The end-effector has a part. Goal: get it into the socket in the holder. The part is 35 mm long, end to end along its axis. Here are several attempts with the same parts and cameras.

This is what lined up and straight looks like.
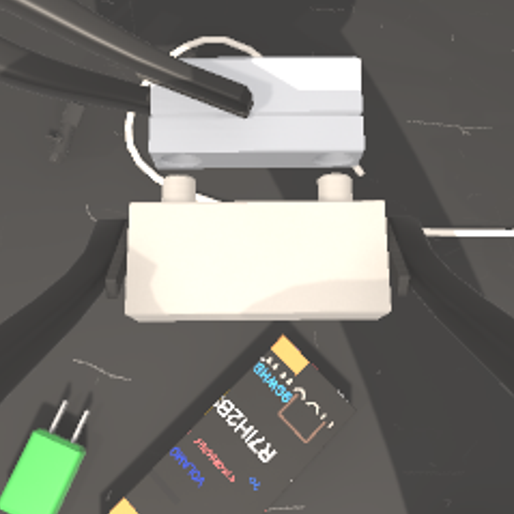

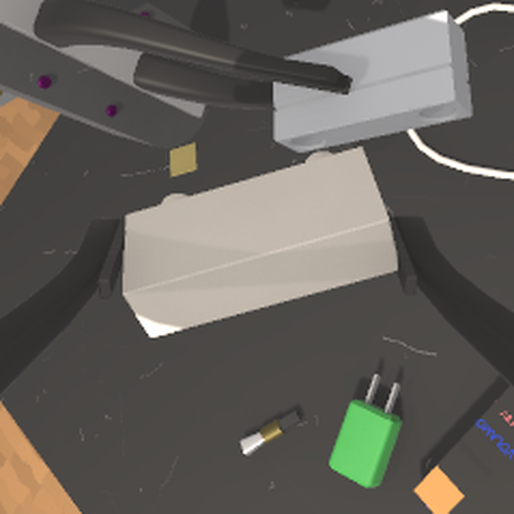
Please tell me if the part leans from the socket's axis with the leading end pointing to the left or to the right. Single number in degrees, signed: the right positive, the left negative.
-9

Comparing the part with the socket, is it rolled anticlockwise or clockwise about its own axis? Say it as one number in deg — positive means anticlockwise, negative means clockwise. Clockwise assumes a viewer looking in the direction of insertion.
-20

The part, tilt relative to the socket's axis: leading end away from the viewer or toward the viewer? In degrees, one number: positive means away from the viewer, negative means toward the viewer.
33

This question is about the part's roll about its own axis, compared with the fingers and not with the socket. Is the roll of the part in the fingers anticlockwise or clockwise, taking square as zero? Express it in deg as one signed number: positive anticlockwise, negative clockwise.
15
